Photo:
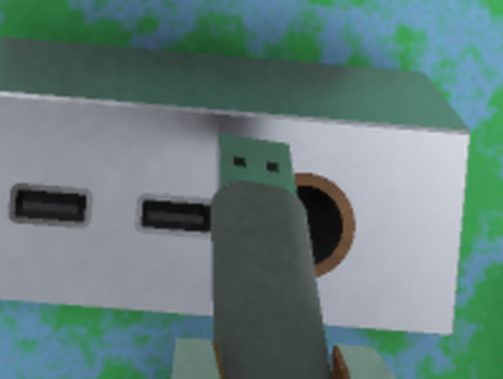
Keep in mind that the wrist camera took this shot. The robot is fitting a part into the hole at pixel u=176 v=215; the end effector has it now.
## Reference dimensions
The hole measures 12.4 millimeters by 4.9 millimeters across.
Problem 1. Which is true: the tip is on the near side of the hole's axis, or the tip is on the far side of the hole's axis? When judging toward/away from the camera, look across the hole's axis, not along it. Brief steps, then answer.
Tip at (252, 148), hole at (176, 215)
Gap along the axis ≈ 3.6 mm
Pushed straight in, it lands at (247, 135)
Its miss has a component of 58.7 px to the near side
Scale that way ≈ 5.71 px/mm
Offset = 58.7 / 5.71 = 10.3 mm
Answer: Near side

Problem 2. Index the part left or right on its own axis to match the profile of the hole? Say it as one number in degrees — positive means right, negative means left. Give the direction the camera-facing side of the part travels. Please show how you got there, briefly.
Across its tip, its midline runs from (217, 143) to (288, 154)
Matched to the hole, that would run from (217, 142) to (288, 155)
So it's rolled about 2° left
Answer: 2

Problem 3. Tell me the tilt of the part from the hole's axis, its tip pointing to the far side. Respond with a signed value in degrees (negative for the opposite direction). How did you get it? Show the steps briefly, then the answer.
If it were straight, the part would be seen about 35° from end-on
It's seen about 41° from end-on
Its back end leans 41 - 35 = 6° to the far side, so its tip points to the near side
Answer: -6

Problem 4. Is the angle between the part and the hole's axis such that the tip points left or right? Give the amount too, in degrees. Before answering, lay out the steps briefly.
Tip at (252, 148)
30 mm back along its center line: (268, 326)
If it were straight, that would be at (304, 297)
The difference has a component of 41.8 px left
At about 7.45 px/mm, that's 41.8 / 7.45 = 5.6 mm
Its back end leans asin(5.6 / 30) = 11° that way, so its tip points right
Answer: Right, 11 degrees

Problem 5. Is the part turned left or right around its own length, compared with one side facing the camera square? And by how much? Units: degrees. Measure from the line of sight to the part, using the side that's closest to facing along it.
Right, 9 degrees

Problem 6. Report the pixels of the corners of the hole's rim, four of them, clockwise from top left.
(143, 199), (213, 204), (210, 232), (140, 227)

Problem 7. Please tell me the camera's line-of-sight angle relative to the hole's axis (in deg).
37 degrees

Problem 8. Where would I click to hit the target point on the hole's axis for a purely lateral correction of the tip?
(179, 231)
